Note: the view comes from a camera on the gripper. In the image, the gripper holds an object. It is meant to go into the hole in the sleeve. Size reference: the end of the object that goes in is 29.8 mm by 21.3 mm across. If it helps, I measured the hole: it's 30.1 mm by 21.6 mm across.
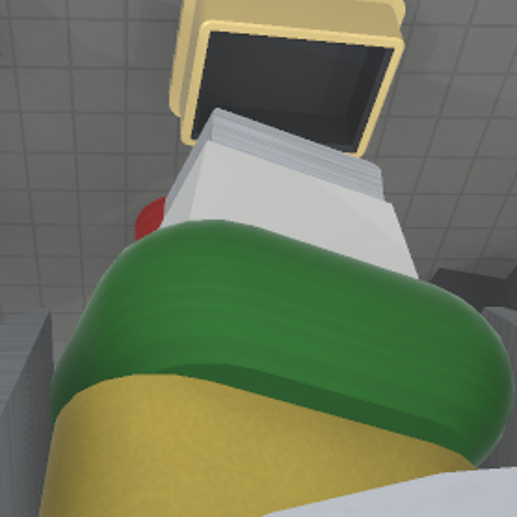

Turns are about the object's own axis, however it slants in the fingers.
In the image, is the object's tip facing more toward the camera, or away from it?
away

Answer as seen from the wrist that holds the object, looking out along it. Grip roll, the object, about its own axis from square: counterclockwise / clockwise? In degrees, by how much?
19.8 degrees clockwise

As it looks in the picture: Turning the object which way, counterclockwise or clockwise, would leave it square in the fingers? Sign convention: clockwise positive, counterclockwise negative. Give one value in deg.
-19.8

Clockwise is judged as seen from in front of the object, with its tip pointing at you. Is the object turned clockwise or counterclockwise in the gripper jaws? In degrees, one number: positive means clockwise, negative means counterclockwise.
-19.8
